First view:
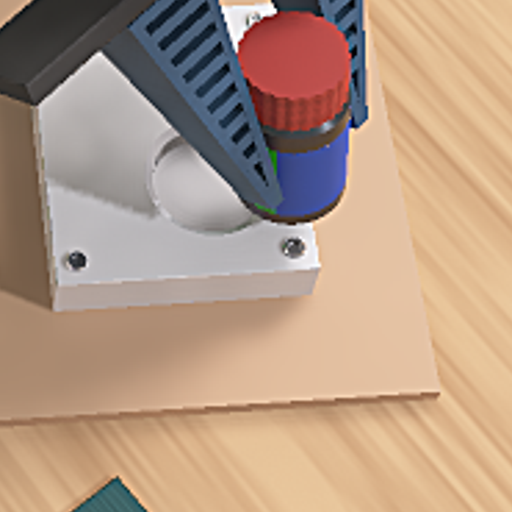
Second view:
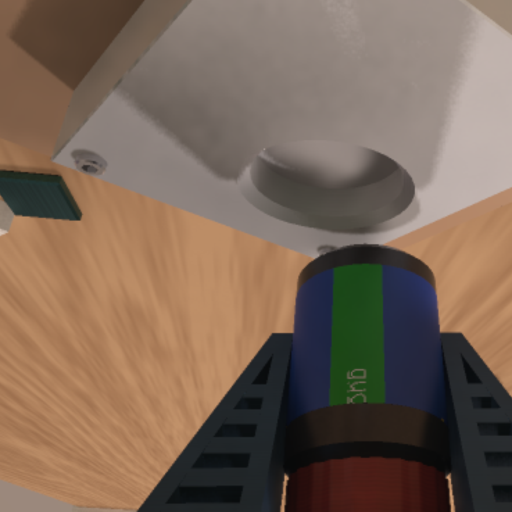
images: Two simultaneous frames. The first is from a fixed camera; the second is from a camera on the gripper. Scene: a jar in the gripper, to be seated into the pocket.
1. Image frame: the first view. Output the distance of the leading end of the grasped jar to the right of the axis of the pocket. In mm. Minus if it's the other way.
19.0

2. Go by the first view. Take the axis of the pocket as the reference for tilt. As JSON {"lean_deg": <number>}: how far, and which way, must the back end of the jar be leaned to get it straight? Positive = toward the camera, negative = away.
{"lean_deg": 7}

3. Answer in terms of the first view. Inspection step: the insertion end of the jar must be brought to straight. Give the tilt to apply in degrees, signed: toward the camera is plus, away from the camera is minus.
-7°

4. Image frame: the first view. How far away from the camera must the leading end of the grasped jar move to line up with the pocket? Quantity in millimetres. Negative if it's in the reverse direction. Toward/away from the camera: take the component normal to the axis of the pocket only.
1.5

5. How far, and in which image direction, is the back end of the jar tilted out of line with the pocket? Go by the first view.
8° to the left

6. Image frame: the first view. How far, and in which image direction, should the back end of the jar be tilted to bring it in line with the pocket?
8° to the right
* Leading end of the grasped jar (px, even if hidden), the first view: (289, 183)
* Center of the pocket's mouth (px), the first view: (210, 175)
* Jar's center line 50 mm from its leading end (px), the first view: (293, 55)
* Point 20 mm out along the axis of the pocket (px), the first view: (218, 138)
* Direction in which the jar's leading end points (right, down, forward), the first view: [0.12, 0.65, 0.75]
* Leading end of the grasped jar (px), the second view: (366, 277)
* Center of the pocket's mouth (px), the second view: (326, 189)
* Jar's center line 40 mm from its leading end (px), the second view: (367, 493)
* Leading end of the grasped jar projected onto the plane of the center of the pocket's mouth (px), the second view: (368, 233)
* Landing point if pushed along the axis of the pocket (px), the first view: (284, 201)

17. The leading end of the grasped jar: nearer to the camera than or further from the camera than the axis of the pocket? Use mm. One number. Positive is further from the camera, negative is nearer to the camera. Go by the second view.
17.0

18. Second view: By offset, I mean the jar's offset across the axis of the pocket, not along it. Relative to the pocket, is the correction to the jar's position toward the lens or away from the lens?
Toward the lens
